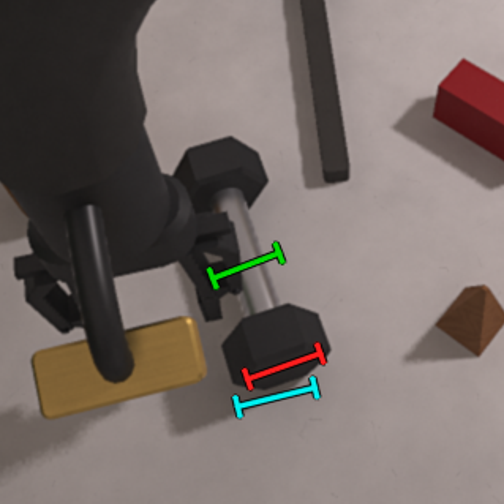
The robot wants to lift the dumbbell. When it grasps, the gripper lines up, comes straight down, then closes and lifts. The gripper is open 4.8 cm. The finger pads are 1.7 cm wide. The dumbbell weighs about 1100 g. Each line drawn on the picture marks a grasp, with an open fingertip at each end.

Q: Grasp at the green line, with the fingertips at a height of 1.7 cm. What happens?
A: It's held firmly, and lifts cleanly.
